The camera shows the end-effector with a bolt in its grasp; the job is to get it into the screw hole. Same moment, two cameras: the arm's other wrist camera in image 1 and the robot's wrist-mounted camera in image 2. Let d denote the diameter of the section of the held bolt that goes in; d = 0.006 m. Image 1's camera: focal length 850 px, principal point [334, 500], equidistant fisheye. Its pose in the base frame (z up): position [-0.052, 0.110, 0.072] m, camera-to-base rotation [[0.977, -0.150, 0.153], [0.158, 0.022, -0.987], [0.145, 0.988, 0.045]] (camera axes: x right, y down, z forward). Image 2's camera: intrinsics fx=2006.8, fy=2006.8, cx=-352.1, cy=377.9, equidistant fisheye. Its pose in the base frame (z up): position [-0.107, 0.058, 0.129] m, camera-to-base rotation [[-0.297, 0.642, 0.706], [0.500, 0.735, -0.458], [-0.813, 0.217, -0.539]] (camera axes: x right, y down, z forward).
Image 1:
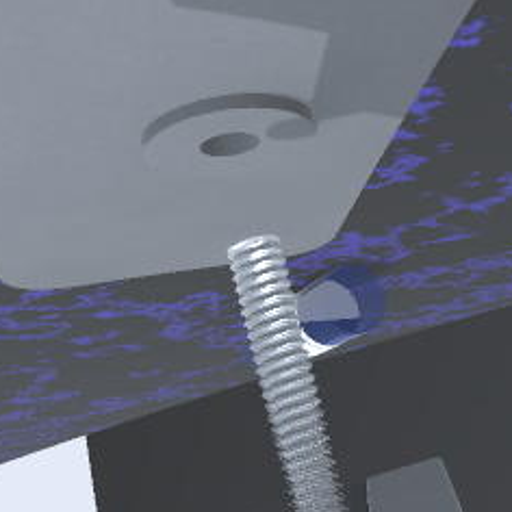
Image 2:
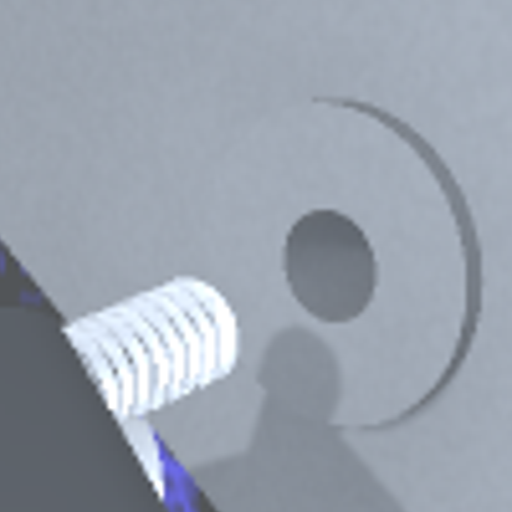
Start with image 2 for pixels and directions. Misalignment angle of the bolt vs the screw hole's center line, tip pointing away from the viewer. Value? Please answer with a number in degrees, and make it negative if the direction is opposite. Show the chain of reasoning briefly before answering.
If it were straight, the bolt would be seen about 42° from end-on
It's seen about 46° from end-on
Its tail end leans 46 - 42 = 4° away from the viewer, so its tip points toward the viewer
Answer: -4
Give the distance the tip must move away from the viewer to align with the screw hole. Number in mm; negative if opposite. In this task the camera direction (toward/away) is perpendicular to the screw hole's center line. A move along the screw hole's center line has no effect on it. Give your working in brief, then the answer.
Image 2: tip at [200, 328], screw hole at [329, 266]
Image 1: tip at [253, 243], screw hole at [229, 144]
Let g be the gap along the axis, d the offset away from image 2's camera, and s the offset downward in image 2
s ≈ 1.1 mm
In image 2 it looks 7.7 mm out along the axis: 0.61 g + 0.79 d - 0.01 s = 7.7
In image 1 it looks 10.8 mm out along the axis: 0.93 g + 0.21 d - 0.31 s = 10.8
Solving: g = 11.8 mm, d = 0.6 mm
Answer: -0.6
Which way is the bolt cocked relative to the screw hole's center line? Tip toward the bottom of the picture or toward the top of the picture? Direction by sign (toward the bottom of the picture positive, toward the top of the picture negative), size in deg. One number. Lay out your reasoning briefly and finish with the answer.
Tip at [200, 328]
10 mm back along its center line: [71, 385]
If it were straight, that would be at [74, 368]
The difference has a component of 15.0 px toward the bottom of the picture
At about 19.82 px/mm, that's 15.0 / 19.82 = 0.8 mm
Its tail end leans asin(0.8 / 10) = 5° that way, so its tip points toward the top of the picture
Answer: -5
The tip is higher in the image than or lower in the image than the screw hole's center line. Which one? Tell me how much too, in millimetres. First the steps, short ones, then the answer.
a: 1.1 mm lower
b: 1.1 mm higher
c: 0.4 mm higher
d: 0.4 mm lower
Tip at [200, 328], screw hole at [329, 266]
Gap along the axis ≈ 11.9 mm
Pushed straight in, it lands at [328, 287]
Its miss has a component of 19.4 px toward the bottom of the picture
Scale that way ≈ 17.36 px/mm
Offset = 19.4 / 17.36 = 1.1 mm
Answer: a
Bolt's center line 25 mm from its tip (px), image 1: [310, 474]
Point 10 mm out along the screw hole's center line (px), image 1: [241, 230]
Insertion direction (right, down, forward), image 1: [-0.15, -0.99, -0.04]
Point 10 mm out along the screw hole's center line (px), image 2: [222, 299]
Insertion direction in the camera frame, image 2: [0.81, -0.22, 0.54]
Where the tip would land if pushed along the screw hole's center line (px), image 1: [239, 141]
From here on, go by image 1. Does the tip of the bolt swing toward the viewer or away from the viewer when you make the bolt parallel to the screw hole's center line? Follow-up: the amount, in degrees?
Toward, 1 degree
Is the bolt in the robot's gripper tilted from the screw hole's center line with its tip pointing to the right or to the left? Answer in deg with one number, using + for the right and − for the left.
-6
